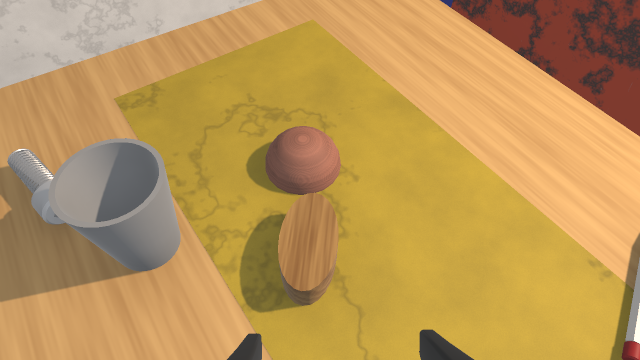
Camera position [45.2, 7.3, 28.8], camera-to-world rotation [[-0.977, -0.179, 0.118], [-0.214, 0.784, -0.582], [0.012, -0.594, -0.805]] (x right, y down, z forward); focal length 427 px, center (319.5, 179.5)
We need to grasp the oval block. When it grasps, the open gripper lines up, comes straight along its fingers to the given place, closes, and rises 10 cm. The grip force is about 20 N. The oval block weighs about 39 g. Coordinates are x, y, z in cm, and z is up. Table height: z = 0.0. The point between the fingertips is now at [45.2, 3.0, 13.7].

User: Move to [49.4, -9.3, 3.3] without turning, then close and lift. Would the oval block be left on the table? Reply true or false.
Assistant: true
